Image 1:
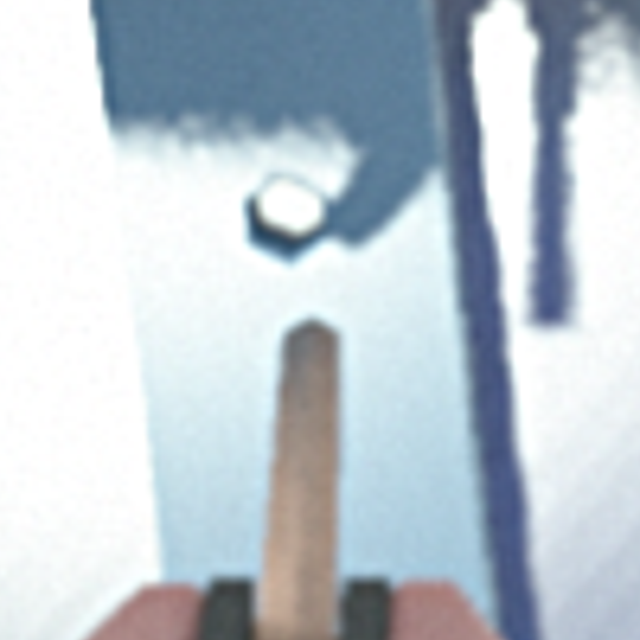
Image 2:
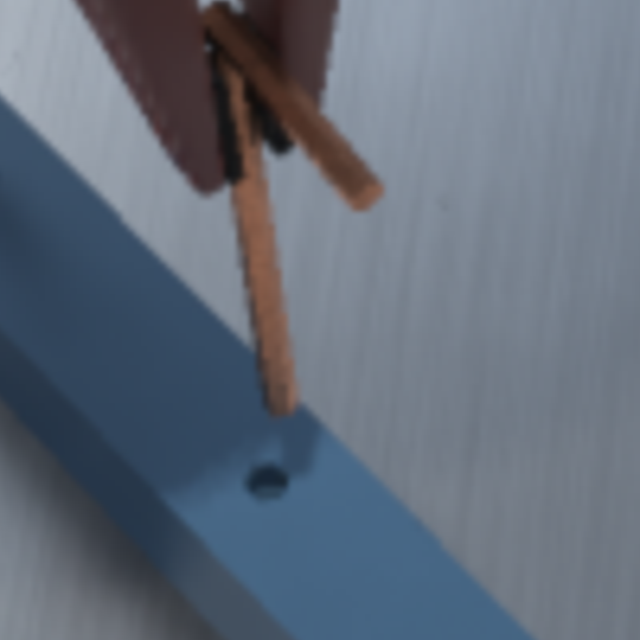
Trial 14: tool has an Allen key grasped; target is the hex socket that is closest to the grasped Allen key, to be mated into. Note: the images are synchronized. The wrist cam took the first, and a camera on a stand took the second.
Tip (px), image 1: (312, 347)
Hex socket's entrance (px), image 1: (285, 220)
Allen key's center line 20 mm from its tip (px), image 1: (306, 458)
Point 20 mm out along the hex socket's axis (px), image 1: (268, 309)
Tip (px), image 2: (281, 405)
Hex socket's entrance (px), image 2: (267, 481)
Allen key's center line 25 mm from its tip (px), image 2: (261, 272)
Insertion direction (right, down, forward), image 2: [0.06, 0.52, 0.85]
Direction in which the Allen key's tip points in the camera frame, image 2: [0.04, 0.53, 0.84]
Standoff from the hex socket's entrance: 17.5 mm
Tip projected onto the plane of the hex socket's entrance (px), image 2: (297, 489)
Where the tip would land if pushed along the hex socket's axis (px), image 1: (323, 266)

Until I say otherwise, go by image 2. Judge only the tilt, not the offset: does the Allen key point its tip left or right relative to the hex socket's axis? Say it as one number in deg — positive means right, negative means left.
-1

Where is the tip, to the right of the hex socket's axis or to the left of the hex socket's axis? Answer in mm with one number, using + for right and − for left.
2.9

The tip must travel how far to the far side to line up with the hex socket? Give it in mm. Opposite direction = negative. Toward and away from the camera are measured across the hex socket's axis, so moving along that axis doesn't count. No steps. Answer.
1.6

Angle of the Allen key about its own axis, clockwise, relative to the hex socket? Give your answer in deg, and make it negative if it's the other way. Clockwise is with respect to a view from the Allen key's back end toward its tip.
5

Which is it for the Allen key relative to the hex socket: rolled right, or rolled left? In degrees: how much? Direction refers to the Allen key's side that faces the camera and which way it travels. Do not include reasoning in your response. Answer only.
Left, 5°
